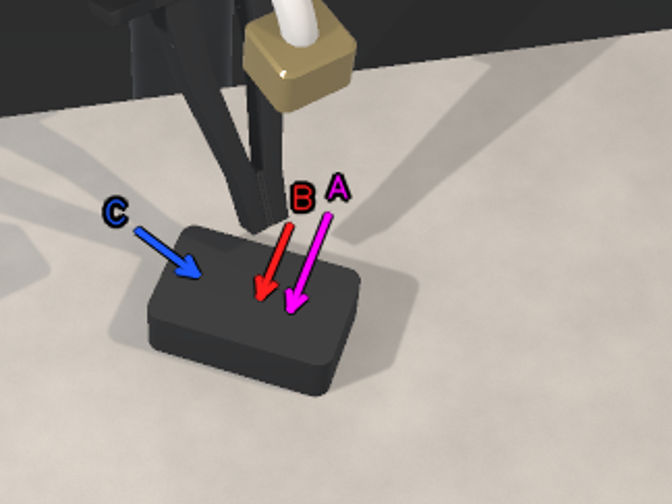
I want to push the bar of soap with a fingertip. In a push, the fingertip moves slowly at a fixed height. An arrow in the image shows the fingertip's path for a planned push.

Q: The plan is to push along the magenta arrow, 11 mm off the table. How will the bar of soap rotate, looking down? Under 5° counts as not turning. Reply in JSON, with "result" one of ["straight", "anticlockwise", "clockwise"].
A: {"result": "clockwise"}
